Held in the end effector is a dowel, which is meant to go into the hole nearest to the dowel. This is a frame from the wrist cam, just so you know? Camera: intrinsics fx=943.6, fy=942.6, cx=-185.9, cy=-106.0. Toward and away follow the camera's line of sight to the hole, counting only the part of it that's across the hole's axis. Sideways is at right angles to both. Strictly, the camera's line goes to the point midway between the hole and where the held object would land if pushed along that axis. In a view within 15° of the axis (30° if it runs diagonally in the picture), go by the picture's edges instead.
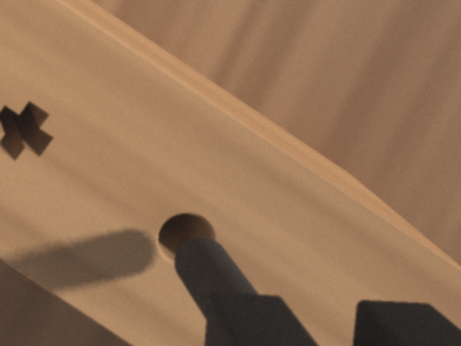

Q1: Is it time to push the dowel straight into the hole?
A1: Yes. It's lined up and straight, so guide it straight in.
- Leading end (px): (201, 262)
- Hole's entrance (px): (185, 239)
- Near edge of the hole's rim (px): (171, 218)
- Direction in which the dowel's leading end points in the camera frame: [0.05, -0.12, 0.99]
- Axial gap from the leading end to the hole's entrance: 5 mm
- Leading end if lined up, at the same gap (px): (201, 262)
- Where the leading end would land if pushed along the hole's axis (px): (185, 239)
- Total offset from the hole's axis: 0 mm
